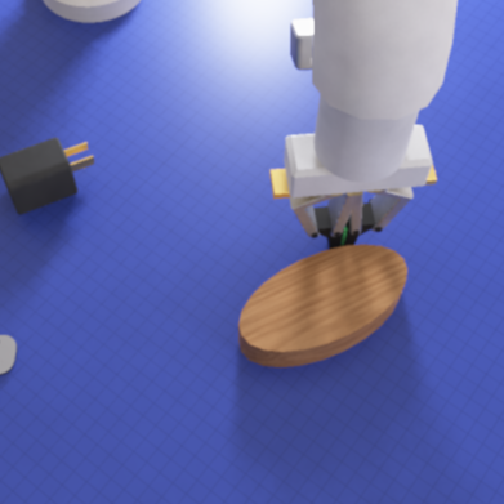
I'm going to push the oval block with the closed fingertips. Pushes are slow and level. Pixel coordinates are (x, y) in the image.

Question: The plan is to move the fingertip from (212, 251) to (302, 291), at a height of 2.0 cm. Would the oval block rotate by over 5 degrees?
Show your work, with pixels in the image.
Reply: In the image, it goes mostly right.
The center of mass is at (322, 305). Projected to the push's height, it's at (323, 300).
The push's line passes through the center of mass.
Pushing right, through the center of mass, slides it with almost no turn.
Answer: No
